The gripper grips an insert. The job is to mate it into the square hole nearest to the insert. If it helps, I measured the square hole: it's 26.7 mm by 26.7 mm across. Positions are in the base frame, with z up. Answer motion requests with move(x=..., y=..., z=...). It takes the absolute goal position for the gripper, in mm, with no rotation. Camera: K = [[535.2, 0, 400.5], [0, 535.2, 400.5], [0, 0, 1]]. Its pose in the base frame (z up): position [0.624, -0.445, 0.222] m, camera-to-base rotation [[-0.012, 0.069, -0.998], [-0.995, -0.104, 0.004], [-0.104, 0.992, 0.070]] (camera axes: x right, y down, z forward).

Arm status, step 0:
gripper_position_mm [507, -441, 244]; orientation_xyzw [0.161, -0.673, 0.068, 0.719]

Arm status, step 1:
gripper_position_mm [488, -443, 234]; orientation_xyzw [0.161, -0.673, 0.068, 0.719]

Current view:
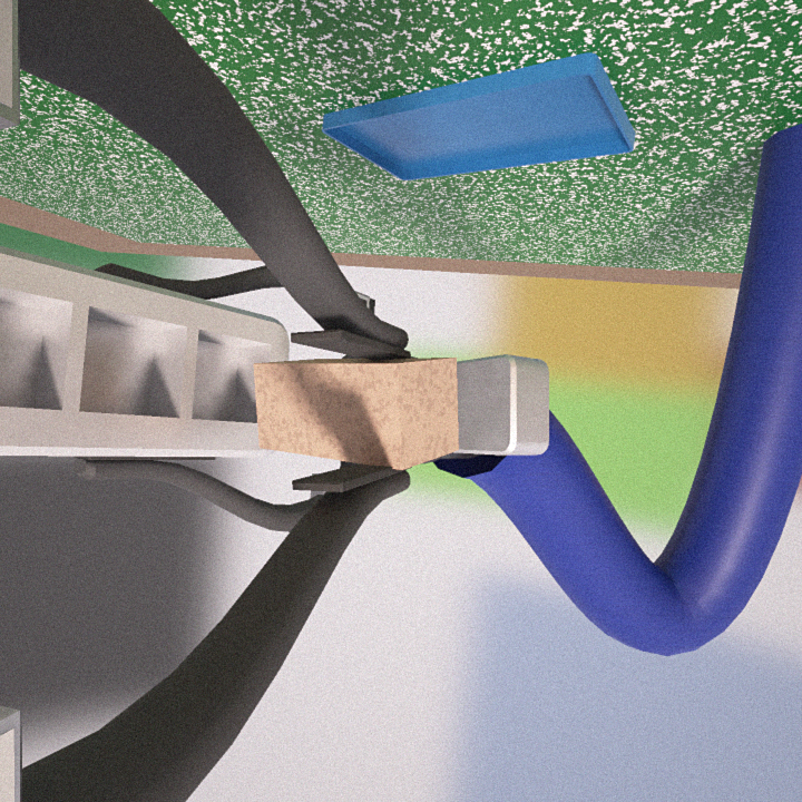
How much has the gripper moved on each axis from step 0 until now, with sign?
[-19, -2, -10]
